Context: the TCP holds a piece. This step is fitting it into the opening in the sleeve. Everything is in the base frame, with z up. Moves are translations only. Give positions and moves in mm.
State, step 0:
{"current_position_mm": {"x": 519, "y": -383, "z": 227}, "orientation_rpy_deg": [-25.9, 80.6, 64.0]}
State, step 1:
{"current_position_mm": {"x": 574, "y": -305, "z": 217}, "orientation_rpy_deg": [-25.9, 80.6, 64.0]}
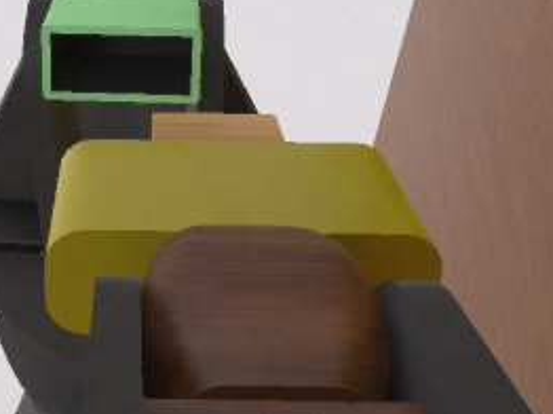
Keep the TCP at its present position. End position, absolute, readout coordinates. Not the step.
{"x": 574, "y": -305, "z": 217}
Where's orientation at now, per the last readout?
[-25.9, 80.6, 64.0]
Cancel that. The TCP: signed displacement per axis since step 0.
{"x": 55, "y": 78, "z": -10}
